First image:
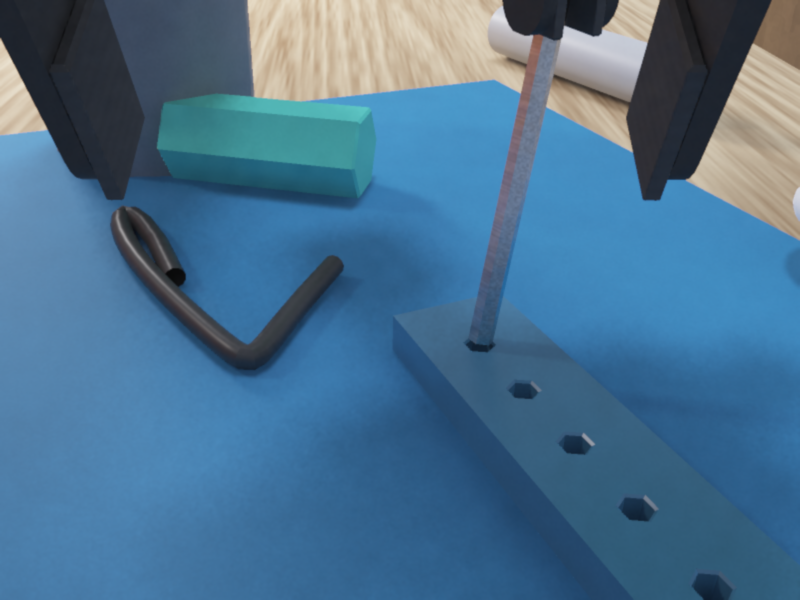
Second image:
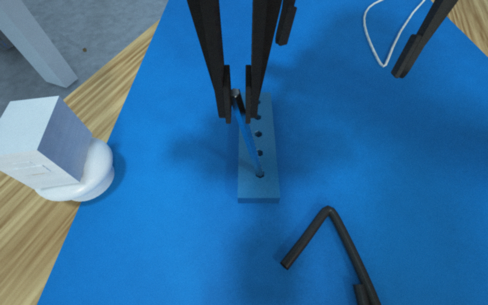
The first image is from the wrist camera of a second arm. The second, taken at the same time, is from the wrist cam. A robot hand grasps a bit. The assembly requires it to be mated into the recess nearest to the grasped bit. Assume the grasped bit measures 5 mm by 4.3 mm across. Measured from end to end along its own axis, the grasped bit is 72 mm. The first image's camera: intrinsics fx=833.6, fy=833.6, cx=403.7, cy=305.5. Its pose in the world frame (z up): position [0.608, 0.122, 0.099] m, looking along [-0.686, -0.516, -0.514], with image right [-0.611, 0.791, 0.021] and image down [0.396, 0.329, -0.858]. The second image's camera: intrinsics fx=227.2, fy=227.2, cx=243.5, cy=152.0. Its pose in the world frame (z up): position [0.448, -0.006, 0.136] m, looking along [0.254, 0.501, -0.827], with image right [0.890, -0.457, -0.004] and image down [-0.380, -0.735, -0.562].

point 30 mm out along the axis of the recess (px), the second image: (263, 146)
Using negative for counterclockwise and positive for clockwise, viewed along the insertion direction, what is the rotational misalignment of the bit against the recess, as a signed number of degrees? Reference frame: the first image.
-9°
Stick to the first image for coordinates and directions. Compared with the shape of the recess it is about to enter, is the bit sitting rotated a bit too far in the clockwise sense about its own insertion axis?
No
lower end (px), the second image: (259, 173)
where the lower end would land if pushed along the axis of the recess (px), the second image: (259, 173)
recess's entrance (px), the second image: (260, 173)
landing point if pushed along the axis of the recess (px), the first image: (480, 343)
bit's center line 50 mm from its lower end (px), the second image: (245, 126)
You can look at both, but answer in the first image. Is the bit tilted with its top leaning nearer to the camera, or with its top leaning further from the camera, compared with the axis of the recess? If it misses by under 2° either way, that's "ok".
further
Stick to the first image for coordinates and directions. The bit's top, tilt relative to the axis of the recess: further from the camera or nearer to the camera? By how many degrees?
further, 9°
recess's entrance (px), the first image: (479, 343)
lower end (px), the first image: (480, 341)
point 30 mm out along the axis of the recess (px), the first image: (491, 204)
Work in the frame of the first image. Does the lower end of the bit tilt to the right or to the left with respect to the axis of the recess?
left
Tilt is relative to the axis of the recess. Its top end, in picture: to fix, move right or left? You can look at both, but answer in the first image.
left
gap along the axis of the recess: 0.6 mm
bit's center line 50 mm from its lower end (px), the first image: (536, 85)
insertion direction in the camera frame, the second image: [0.00, 0.56, 0.83]
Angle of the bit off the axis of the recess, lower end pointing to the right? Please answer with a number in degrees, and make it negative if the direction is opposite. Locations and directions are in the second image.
10
